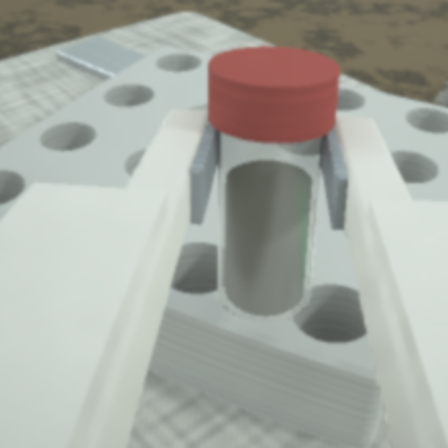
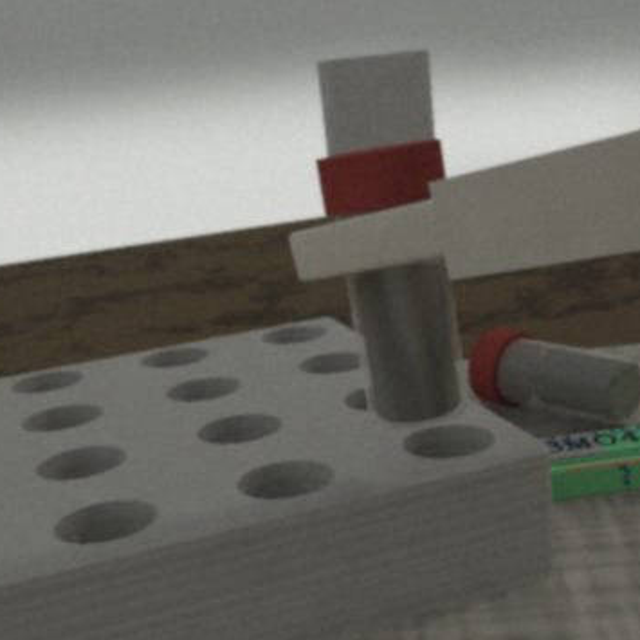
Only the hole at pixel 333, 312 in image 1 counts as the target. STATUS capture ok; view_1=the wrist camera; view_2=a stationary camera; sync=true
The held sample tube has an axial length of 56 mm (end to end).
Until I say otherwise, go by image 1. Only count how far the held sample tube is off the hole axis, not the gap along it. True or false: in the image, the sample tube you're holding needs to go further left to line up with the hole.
False
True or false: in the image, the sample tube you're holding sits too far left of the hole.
True
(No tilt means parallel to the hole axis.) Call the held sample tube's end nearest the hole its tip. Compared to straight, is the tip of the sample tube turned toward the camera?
Yes
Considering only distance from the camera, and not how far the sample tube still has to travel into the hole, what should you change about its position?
Move it farther from the camera
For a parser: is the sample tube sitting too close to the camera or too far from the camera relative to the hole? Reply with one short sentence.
It is too close to the camera.
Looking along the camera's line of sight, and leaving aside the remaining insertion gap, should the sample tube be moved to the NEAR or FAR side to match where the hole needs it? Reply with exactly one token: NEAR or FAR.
FAR
